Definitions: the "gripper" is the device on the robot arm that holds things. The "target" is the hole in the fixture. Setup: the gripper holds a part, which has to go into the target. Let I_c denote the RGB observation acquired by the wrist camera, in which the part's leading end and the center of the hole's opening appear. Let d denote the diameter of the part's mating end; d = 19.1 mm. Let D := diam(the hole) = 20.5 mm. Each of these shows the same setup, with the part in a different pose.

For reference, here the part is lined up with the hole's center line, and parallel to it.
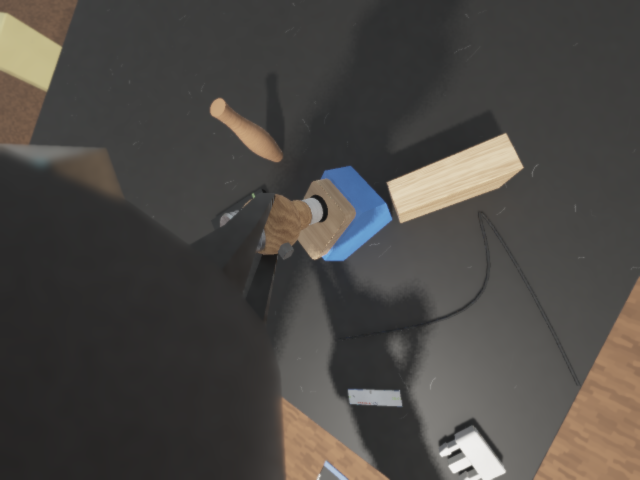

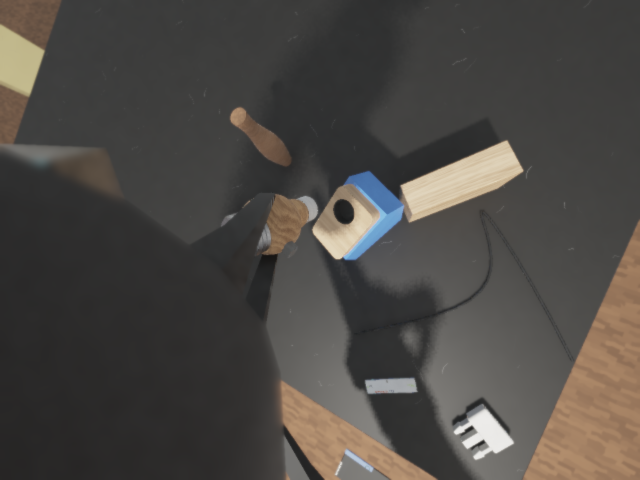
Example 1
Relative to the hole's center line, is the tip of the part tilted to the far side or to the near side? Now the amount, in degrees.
4° to the far side

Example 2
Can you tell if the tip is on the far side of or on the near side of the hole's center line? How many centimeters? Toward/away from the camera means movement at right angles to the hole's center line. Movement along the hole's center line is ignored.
0.90 cm to the far side
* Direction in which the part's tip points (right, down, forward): [0.59, -0.36, 0.72]

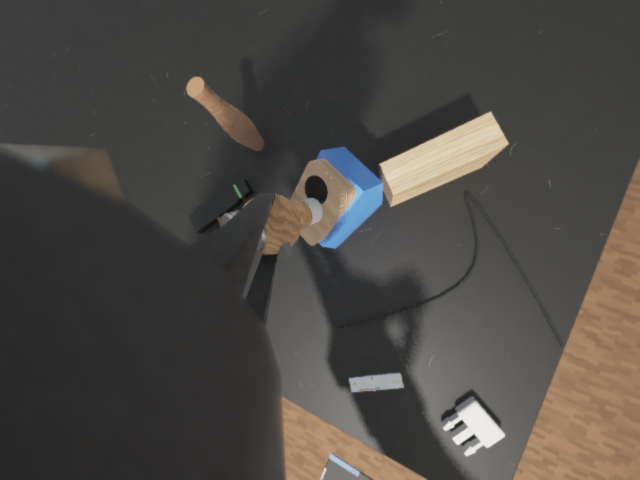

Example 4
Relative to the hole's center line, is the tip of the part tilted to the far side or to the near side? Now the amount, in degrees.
6° to the near side

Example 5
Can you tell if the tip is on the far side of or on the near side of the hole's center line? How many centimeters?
0.72 cm to the far side
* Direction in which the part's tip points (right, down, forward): [0.70, -0.31, 0.64]

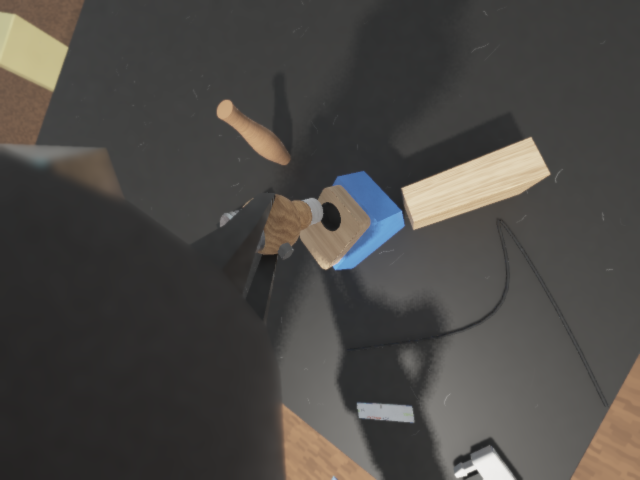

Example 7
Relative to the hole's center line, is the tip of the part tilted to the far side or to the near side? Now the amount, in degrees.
0°

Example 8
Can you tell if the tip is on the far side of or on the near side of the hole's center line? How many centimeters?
1.20 cm to the far side
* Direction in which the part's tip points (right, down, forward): [0.71, -0.31, 0.63]

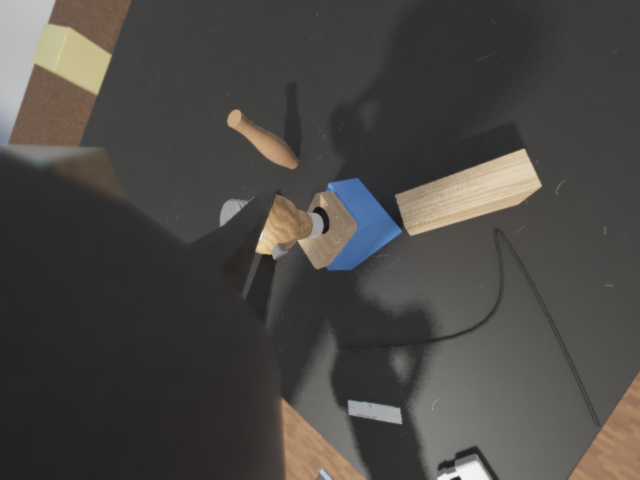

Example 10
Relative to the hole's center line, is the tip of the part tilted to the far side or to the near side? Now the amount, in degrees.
9° to the far side

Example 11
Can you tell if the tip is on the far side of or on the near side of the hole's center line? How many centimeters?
0.06 cm to the far side
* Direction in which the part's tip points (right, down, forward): [0.72, -0.02, 0.69]
